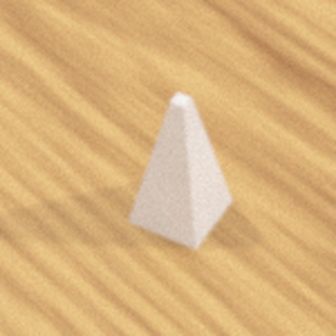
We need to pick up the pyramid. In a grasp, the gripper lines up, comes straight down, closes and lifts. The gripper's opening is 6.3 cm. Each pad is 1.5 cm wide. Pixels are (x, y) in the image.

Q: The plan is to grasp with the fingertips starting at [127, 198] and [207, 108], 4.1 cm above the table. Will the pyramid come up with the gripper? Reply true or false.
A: true
